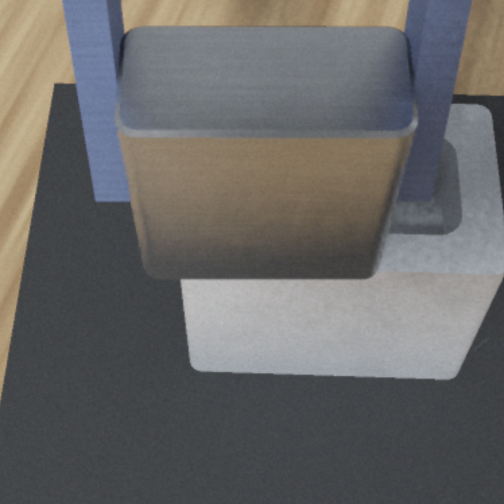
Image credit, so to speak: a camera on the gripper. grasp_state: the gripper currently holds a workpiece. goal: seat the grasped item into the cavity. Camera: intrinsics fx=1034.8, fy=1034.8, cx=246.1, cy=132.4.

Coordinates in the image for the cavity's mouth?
(341, 180)
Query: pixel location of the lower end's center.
(260, 232)
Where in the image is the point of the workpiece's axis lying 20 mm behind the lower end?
(263, 165)
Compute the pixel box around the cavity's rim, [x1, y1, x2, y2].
[220, 128, 464, 236]
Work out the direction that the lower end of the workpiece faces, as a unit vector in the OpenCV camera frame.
[0.00, 0.53, 0.85]
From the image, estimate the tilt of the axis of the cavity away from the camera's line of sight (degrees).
32
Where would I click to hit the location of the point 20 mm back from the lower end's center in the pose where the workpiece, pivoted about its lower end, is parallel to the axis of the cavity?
(262, 160)
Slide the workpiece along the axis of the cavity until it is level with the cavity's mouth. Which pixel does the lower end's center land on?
(260, 240)
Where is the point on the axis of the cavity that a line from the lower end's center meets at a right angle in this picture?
(342, 172)
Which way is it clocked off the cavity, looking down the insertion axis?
Counterclockwise
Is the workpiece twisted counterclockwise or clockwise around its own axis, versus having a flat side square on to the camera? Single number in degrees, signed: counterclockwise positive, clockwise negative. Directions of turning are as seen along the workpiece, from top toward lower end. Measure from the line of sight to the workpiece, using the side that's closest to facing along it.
2
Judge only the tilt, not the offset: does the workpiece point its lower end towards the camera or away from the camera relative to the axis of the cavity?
Away
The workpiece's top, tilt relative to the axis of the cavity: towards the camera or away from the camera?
Towards
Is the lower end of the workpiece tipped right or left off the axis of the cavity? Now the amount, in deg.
0 degrees
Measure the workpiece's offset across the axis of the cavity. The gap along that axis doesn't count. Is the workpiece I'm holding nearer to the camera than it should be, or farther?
It's nearer than it should be.
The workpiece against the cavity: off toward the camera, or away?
toward the camera
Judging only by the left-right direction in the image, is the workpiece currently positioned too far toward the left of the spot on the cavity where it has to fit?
Yes
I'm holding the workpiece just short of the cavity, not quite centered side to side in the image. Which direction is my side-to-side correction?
Rightward.
